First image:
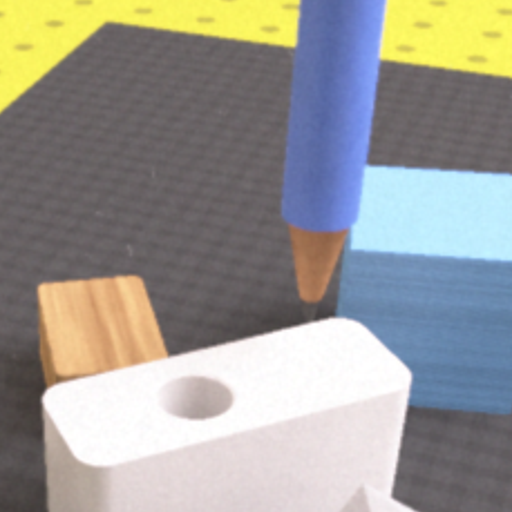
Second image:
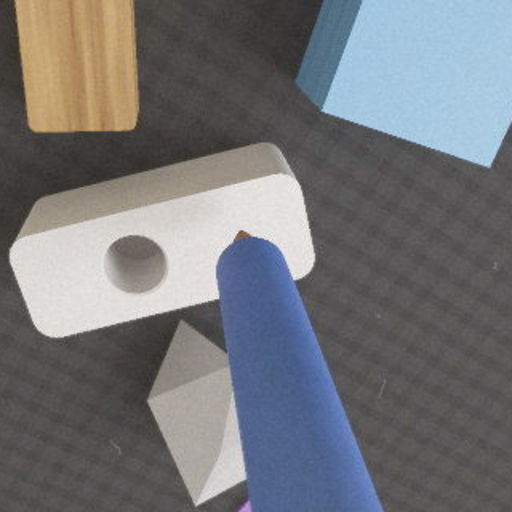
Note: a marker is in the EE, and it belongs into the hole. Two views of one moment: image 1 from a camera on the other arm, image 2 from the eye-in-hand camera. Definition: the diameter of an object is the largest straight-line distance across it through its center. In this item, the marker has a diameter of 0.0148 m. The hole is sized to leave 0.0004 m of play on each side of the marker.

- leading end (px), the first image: [308, 322]
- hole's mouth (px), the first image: [194, 395]
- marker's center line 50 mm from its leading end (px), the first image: [333, 87]
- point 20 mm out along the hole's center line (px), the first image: [198, 310]
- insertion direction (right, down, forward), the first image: [0.02, 0.78, 0.63]
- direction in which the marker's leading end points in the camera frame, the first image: [0.02, 0.78, 0.62]
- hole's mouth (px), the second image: [134, 265]
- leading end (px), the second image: [241, 232]
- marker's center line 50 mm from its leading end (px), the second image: [265, 322]
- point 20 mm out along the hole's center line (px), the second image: [131, 298]
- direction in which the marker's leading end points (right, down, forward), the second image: [-0.07, -0.42, 0.91]
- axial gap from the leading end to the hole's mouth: 7.9 mm
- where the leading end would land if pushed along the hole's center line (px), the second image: [238, 222]
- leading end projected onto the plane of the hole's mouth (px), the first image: [304, 353]

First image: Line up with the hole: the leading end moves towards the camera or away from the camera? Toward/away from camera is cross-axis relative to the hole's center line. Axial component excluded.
towards

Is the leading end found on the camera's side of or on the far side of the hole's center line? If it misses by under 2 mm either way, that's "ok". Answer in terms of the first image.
far side
